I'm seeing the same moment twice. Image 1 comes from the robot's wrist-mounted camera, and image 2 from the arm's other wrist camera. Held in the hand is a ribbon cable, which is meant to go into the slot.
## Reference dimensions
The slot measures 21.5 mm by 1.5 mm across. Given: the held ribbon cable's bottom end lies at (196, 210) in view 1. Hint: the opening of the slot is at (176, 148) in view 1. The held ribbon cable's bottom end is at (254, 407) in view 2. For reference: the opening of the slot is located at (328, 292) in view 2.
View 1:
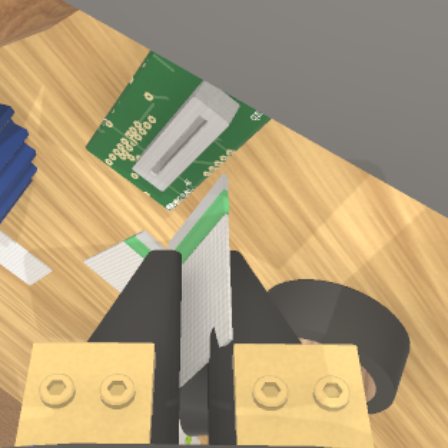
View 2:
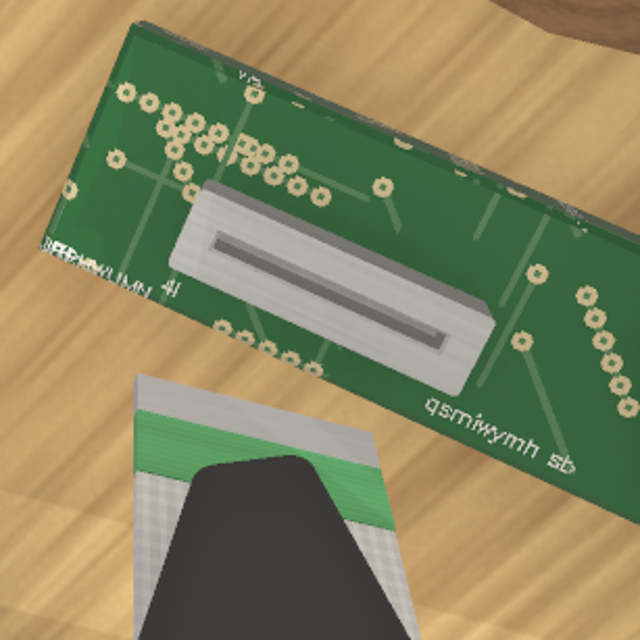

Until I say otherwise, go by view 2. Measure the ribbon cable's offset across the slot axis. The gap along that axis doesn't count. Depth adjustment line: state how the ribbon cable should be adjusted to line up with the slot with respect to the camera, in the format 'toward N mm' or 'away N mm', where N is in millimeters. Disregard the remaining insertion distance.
toward 8.4 mm
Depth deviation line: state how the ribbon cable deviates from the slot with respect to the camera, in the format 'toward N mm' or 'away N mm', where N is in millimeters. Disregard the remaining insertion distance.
away 8.4 mm
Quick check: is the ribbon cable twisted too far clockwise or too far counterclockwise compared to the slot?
counterclockwise
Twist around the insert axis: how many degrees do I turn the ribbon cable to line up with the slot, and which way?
2°, clockwise
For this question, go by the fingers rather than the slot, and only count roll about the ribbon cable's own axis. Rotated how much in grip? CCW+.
-29°
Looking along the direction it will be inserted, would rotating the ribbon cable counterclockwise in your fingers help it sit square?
Yes
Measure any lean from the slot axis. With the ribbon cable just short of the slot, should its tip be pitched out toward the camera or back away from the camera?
Back away from the camera
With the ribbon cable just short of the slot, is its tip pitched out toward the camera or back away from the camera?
Out toward the camera
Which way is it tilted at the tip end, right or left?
left
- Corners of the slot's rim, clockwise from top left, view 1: (199, 116), (206, 122), (156, 176), (150, 171)
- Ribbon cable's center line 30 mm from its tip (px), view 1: (195, 342)
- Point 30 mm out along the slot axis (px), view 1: (101, 269)
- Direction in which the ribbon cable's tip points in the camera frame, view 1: [0.02, -0.79, 0.61]
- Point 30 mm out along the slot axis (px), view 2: (330, 435)
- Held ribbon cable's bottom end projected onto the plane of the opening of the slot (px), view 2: (259, 375)
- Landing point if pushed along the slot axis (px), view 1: (211, 184)
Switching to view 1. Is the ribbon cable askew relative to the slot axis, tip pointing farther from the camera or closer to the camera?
Farther
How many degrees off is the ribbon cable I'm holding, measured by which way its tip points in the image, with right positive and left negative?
-20°
